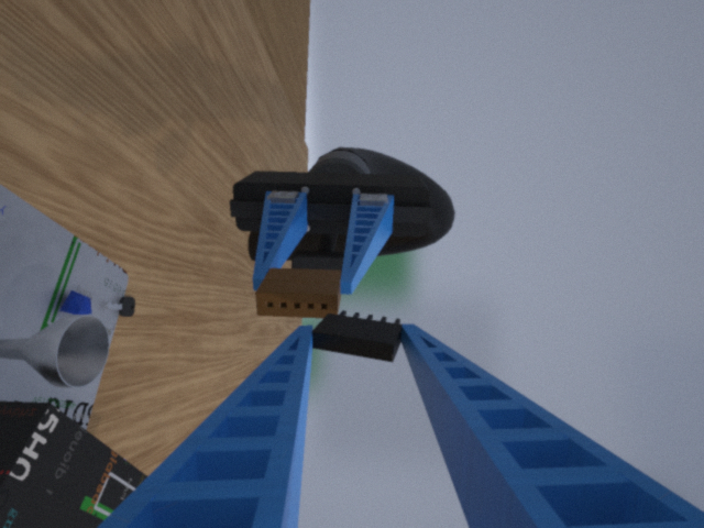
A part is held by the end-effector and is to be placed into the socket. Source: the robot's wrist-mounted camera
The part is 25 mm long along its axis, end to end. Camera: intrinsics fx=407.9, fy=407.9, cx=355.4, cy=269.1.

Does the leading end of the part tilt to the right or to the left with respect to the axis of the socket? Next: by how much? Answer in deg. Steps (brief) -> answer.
Leading end at (370, 316)
20 mm back along its center line: (355, 339)
If it were straight, that would be at (370, 347)
The difference has a component of 15.9 px to the left
At about 3.12 px/mm, that's 15.9 / 3.12 = 5.1 mm
Its rear end leans asin(5.1 / 20) = 15° that way, so its leading end points to the right
=> right, 15°

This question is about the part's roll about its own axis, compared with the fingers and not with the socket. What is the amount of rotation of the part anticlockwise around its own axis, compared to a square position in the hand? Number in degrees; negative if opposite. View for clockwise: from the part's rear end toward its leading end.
-2

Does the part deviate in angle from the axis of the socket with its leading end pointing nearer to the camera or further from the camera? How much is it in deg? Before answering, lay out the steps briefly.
If it were straight, the part would be seen about 29° from end-on
It's seen about 26° from end-on
Its rear end leans 29 - 26 = 3° nearer to the camera, so its leading end points further from the camera
=> further, 3°
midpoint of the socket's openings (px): (296, 305)
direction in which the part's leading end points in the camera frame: [0.27, -0.27, 0.92]
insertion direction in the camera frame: [0.04, -0.39, 0.92]
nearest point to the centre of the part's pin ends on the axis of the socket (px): (295, 309)
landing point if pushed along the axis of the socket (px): (370, 312)
